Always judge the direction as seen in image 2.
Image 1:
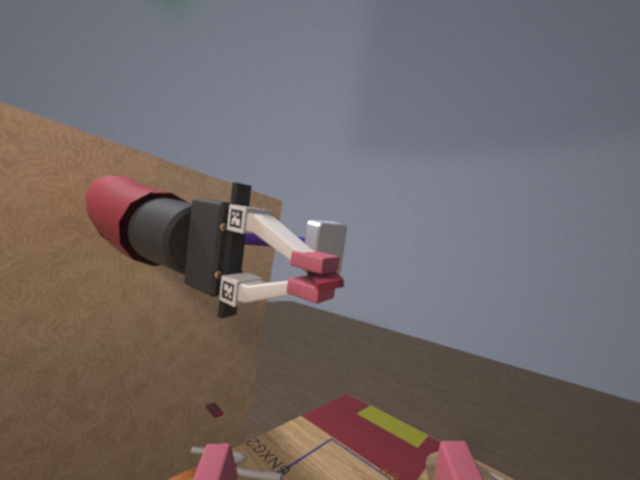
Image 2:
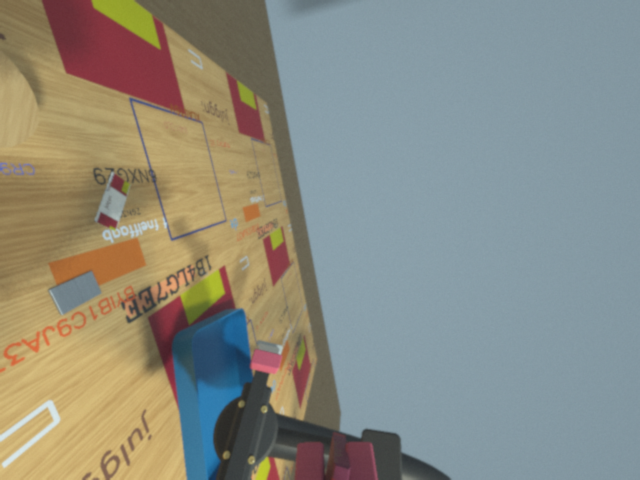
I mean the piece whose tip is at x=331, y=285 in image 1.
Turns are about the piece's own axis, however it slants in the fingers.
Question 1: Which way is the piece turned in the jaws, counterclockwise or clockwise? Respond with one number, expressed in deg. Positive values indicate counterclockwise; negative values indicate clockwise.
-14.8
